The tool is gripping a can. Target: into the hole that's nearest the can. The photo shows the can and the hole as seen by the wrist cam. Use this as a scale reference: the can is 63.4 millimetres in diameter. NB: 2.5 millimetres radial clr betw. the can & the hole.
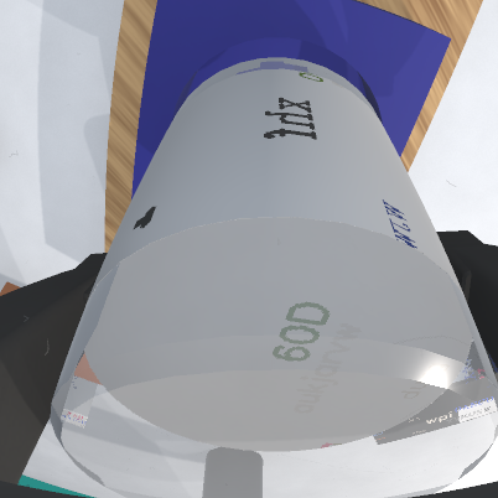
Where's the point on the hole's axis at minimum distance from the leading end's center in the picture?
(276, 162)

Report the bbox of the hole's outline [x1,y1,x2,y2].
[170, 38, 382, 230]

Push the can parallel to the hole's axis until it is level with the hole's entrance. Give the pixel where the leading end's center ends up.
(276, 143)

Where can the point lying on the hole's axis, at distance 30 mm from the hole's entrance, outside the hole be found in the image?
(275, 189)

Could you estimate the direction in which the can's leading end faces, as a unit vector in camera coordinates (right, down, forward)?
[-0.02, -0.67, 0.75]

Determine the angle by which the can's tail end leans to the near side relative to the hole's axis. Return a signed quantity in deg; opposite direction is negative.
-2

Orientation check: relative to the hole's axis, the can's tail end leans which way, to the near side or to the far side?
Far side

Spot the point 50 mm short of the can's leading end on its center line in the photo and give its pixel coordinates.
(276, 286)

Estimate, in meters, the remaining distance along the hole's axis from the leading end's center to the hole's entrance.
0.014 m

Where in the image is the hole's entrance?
(276, 143)
